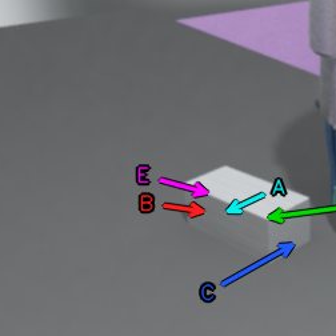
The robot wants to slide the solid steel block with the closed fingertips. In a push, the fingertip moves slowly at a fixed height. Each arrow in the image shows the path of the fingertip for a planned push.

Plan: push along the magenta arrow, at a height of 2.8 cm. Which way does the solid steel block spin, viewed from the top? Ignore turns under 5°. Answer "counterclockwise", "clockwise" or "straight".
straight
